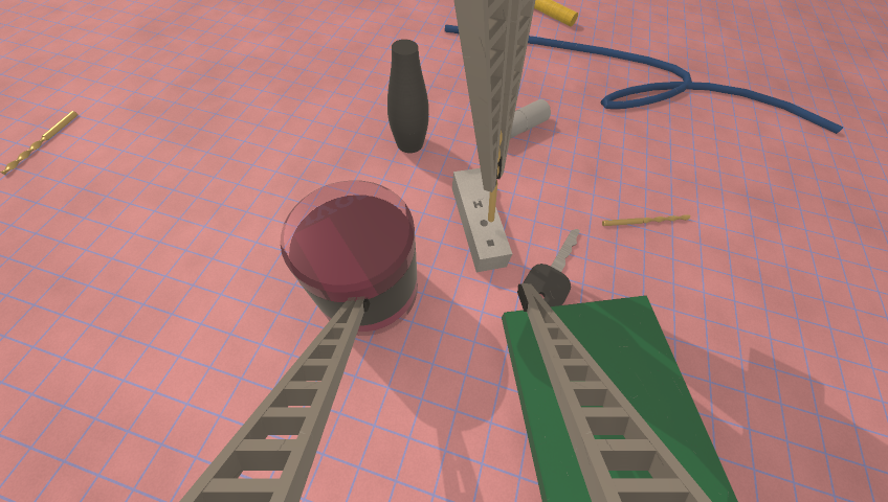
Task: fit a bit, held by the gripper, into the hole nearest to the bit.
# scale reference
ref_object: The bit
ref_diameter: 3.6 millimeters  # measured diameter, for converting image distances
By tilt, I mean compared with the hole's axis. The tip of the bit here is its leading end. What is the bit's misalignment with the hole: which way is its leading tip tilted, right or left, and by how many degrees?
Right, 7 degrees
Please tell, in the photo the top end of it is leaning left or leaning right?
left
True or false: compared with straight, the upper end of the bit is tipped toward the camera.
False
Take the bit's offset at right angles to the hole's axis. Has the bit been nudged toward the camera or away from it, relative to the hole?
Toward it
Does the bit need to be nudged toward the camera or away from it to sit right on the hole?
Away from it
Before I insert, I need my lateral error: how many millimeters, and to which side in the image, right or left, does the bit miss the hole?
3.3 mm, right
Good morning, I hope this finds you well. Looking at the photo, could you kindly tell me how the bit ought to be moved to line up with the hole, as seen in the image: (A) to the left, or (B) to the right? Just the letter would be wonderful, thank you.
A
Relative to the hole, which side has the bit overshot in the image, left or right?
Right
